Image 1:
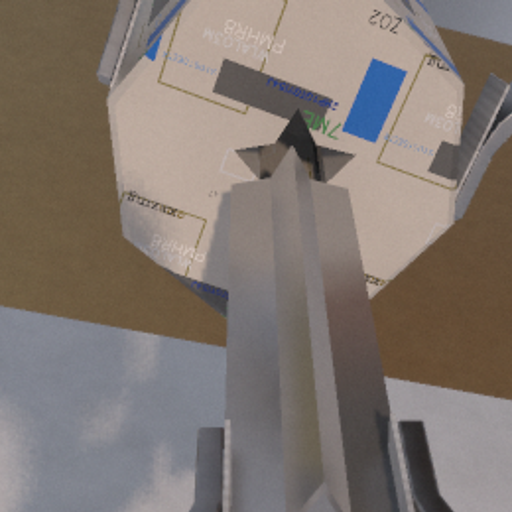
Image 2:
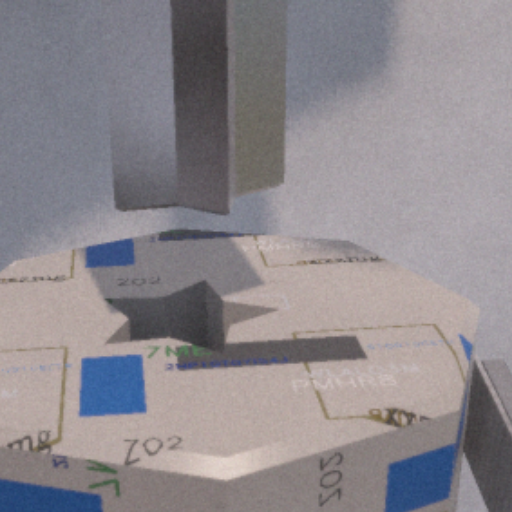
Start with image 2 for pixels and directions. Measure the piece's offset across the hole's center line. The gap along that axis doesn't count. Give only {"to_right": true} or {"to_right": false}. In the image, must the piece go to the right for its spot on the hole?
{"to_right": false}
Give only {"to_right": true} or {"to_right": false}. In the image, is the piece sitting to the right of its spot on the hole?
{"to_right": true}
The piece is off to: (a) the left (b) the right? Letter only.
b
